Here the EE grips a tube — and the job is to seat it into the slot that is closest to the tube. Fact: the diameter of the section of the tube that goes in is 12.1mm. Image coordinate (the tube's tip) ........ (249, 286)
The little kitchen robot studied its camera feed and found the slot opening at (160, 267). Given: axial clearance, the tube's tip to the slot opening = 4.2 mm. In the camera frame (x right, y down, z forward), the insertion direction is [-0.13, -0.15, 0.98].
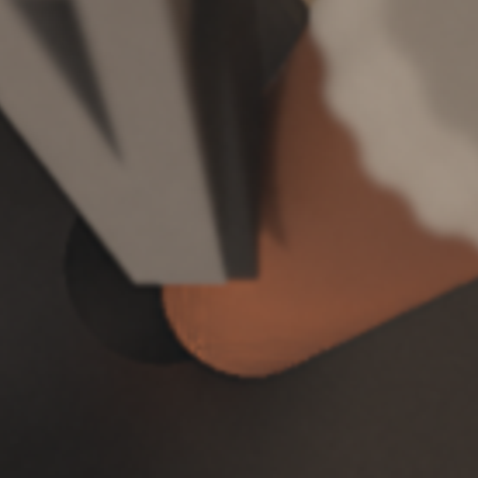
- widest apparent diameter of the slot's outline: 197 px
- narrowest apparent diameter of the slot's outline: 189 px
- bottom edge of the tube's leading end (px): (249, 367)
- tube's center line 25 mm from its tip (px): (294, 246)
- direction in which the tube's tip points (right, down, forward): [-0.13, -0.15, 0.98]
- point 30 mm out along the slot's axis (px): (194, 214)
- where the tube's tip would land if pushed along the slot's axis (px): (243, 292)
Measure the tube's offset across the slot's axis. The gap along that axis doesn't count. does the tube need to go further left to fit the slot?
yes
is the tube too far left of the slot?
no
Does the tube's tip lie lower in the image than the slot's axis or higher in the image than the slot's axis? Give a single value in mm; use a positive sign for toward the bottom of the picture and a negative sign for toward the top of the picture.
1.6
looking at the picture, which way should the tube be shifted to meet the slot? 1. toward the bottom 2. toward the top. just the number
2
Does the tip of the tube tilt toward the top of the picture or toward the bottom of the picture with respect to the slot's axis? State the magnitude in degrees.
0 degrees
